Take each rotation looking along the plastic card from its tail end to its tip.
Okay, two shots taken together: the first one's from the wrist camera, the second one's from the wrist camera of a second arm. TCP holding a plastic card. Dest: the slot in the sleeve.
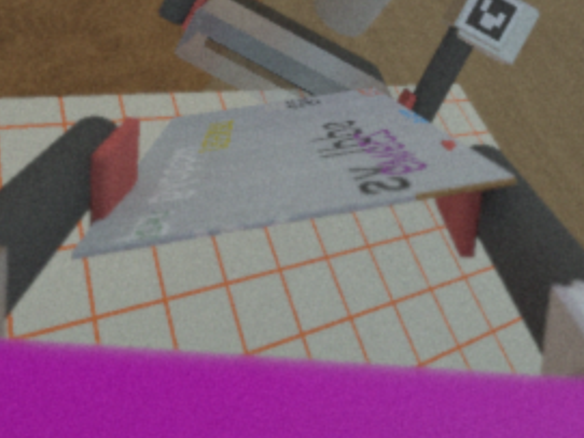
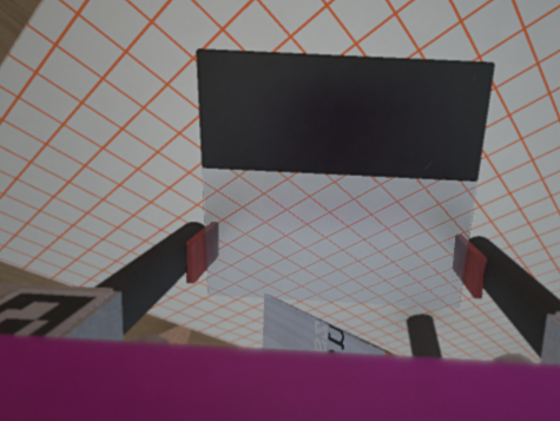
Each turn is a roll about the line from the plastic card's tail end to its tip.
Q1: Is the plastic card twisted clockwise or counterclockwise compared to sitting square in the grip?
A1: counterclockwise
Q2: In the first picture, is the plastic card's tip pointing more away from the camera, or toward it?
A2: away
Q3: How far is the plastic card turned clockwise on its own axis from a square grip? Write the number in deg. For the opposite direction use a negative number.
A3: -12
